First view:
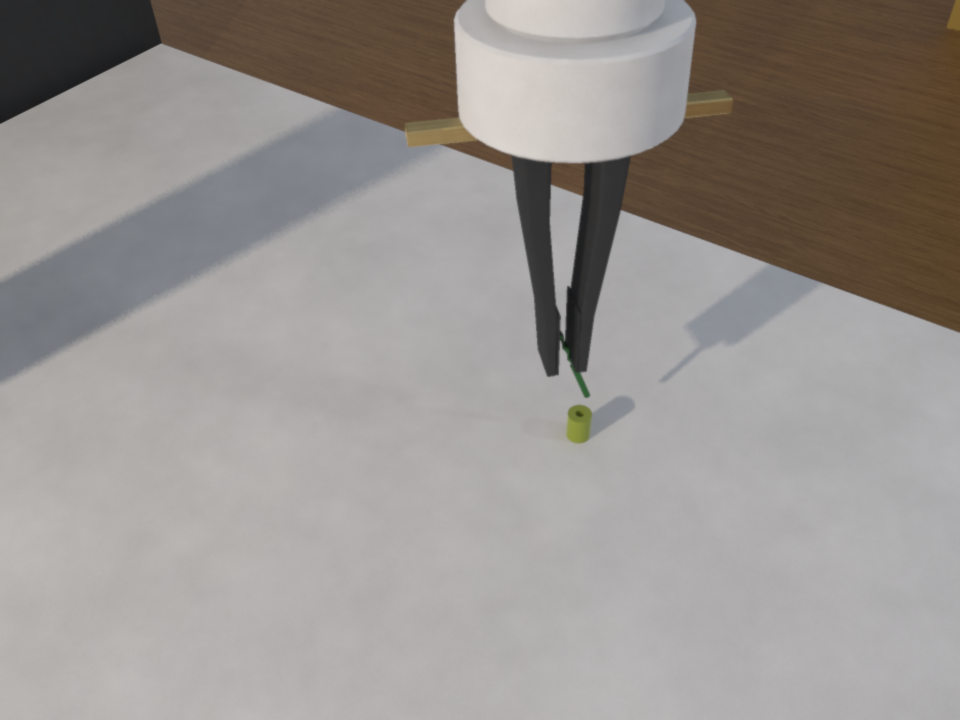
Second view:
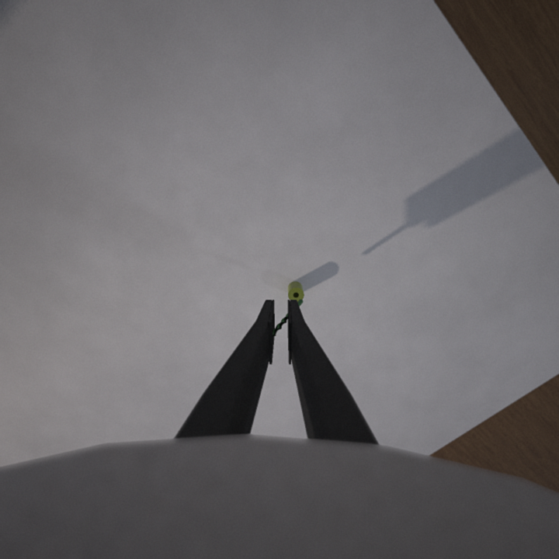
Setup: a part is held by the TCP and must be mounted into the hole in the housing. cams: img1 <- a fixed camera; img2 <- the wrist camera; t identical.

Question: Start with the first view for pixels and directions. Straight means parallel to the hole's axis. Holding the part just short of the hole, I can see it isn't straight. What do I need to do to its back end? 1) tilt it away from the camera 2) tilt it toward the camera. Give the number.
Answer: 1

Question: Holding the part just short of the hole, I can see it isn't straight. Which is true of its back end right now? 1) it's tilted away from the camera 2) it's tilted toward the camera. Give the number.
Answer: 2

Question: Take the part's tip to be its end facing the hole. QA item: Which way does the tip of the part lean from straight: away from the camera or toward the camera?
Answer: The tip leans 5.0° away from the camera.

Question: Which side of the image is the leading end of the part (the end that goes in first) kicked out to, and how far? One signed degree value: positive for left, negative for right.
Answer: -19.5°

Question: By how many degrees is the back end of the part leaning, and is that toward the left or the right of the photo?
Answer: 19.5°, toward the left.

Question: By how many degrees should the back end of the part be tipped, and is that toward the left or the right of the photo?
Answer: 19.5°, toward the right.

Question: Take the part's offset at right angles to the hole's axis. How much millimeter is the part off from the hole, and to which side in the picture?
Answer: 2.7 mm to the right

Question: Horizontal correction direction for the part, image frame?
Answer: left

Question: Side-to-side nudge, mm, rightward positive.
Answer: -2.7 mm
